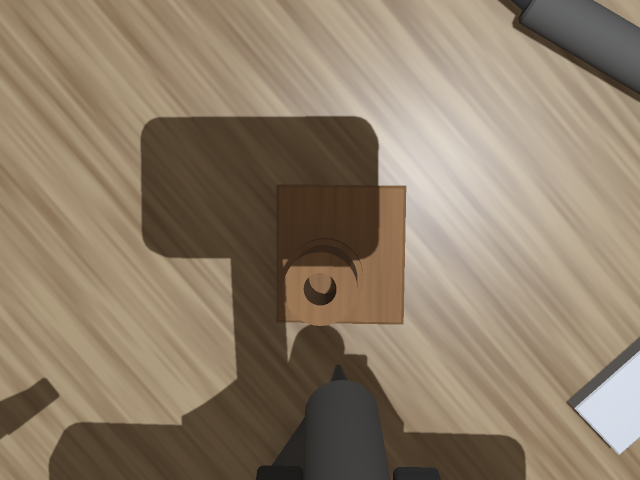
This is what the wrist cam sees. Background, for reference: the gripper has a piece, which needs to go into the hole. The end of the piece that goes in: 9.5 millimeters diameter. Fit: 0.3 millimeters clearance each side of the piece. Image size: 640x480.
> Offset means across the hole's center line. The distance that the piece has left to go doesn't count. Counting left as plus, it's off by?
-6.5 mm
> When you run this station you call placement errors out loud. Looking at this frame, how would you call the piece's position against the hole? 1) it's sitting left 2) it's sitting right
2
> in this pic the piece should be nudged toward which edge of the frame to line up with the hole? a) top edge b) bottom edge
a
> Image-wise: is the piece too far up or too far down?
Too far down
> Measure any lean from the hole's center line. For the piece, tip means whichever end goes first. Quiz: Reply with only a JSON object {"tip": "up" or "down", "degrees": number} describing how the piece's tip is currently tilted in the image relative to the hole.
{"tip": "up", "degrees": 10}
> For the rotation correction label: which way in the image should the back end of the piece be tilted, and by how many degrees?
Left, 4°
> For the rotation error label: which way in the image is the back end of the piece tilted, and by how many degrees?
Right, 4°
